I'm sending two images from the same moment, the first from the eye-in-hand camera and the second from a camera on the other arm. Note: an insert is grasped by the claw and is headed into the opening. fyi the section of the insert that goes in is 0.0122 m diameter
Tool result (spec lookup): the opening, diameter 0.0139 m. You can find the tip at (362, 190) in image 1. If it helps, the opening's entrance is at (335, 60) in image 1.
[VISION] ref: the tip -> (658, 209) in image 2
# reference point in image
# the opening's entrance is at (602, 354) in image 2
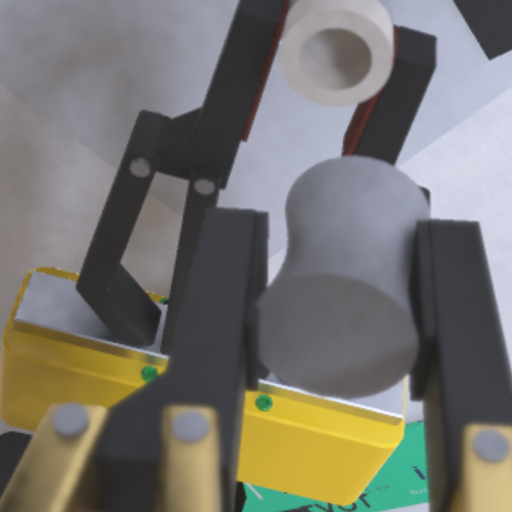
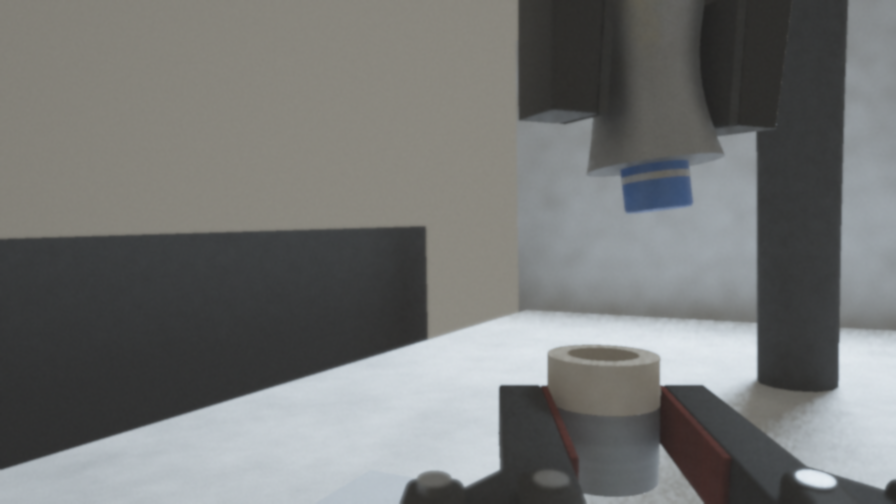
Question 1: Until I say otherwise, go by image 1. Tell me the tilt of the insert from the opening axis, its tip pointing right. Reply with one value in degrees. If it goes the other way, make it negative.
5
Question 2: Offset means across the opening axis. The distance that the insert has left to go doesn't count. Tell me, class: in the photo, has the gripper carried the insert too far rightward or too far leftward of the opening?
It has carried it too far rightward.
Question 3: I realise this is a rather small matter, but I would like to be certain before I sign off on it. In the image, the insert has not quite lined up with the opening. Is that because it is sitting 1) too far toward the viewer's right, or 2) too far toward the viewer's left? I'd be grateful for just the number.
1
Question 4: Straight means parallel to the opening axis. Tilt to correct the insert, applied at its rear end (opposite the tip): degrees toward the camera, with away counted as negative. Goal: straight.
-5°
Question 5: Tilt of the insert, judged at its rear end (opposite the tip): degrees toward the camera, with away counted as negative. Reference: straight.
5°
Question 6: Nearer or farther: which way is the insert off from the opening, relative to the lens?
Farther
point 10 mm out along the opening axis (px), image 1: (332, 89)
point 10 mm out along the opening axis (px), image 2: (603, 303)
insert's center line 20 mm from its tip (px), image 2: (646, 102)
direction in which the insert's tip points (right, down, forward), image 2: [0.11, 0.99, -0.01]
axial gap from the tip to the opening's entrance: 28.0 mm
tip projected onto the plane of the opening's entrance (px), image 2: (656, 360)
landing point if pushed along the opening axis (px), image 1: (367, 98)
